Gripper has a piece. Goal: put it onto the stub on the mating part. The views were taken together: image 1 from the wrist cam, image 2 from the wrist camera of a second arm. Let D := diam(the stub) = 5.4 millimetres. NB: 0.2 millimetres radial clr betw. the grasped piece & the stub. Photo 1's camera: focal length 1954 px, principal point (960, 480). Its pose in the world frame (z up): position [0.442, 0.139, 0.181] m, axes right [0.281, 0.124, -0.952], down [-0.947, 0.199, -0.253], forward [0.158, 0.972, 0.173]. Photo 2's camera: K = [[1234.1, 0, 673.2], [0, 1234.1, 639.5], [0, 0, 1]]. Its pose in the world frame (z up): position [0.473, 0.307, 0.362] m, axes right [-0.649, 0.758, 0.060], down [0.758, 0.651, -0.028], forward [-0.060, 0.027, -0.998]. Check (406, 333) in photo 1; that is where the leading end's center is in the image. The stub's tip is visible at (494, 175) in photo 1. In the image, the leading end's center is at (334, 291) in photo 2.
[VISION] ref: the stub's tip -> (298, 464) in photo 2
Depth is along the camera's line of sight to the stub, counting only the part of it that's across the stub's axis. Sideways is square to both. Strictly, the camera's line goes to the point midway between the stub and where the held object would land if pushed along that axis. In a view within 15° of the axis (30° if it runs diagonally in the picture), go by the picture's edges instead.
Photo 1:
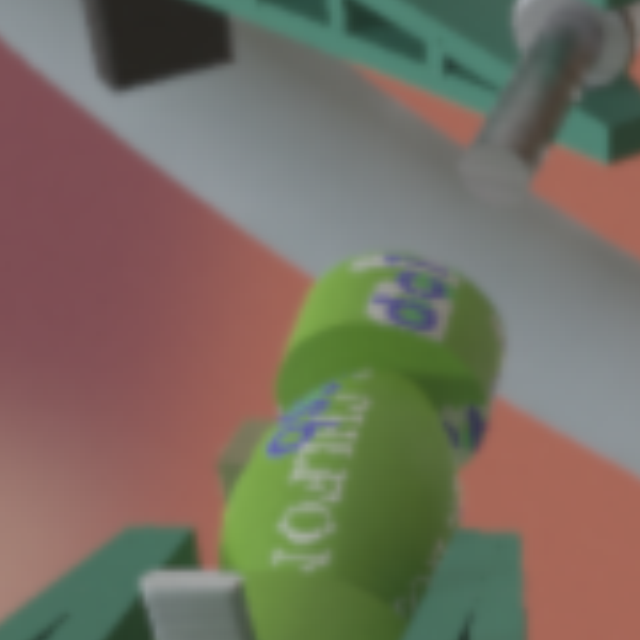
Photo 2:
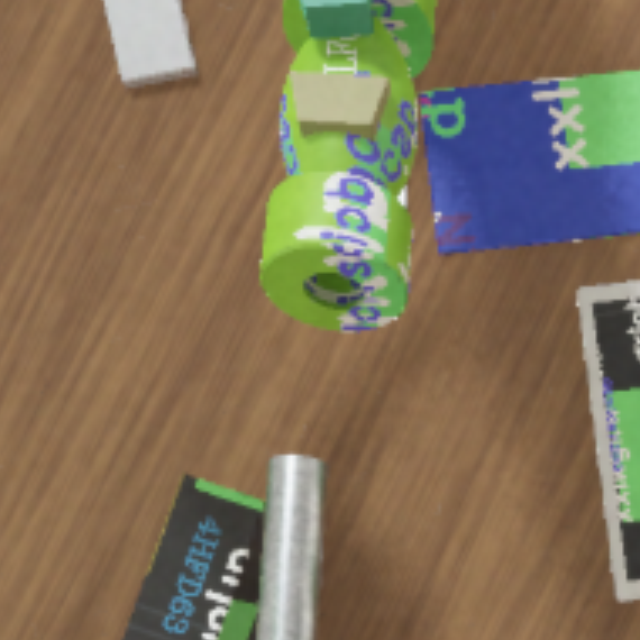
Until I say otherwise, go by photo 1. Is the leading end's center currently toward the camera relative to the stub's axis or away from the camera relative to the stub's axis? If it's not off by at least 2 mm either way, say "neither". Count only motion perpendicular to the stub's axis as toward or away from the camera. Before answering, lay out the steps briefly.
Photo 1: leading end at (406, 333), stub at (494, 175)
Photo 2: leading end at (334, 291), stub at (298, 464)
Let g be the gap along the axis, d the offset away from photo 1's camera, and s the offset to the right in photo 1
s ≈ 0.1 mm
In photo 1 it looks 12.5 mm out along the axis: 0.59 g + 0.8 d = 12.5
In photo 2 it looks 16.8 mm out along the axis: 0.94 g + 0.22 d - 0.25 s = 16.8
Solving: g = 17.2 mm, d = 2.9 mm
=> Away
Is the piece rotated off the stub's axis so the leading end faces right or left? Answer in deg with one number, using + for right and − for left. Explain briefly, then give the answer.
Leading end at (406, 333)
20 mm back along its center line: (345, 524)
If it were straight, that would be at (298, 522)
The difference has a component of 41.5 px right
At about 16.94 px/mm, that's 41.5 / 16.94 = 2.4 mm
Its tail end leans asin(2.4 / 20) = 7° that way, so its leading end points left
=> -7
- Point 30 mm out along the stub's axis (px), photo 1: (355, 420)
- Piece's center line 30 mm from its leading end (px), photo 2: (356, 51)
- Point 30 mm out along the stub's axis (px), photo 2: (318, 178)
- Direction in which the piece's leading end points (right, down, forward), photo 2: [0.02, 0.94, -0.35]
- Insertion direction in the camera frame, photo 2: [0.00, 0.98, -0.21]
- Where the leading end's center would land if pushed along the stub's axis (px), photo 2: (324, 460)
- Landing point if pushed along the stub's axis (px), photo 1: (480, 202)
